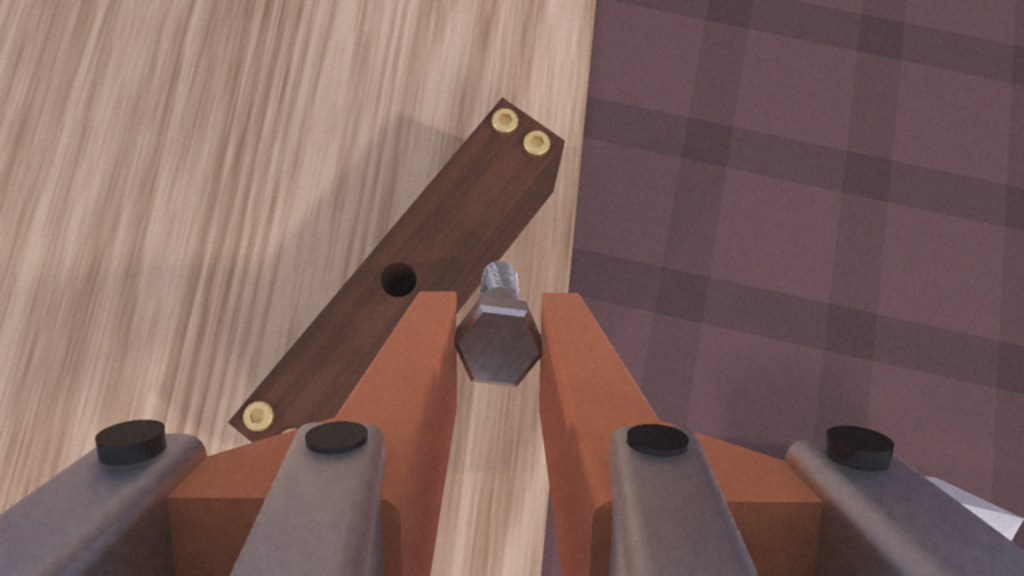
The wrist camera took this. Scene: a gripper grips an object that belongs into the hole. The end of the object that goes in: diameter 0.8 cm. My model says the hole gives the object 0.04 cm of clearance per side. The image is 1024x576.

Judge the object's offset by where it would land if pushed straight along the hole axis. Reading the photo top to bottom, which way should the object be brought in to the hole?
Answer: Toward the top
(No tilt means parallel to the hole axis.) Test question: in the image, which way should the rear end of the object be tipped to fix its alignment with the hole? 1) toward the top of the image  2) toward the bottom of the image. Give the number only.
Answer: 1
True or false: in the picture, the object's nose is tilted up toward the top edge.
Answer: True
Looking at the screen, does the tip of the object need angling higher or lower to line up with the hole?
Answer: Lower
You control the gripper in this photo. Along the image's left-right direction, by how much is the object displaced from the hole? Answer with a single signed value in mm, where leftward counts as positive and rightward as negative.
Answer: -24 mm
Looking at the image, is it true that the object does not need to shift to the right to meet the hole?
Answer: Yes
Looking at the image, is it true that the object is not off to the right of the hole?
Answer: No
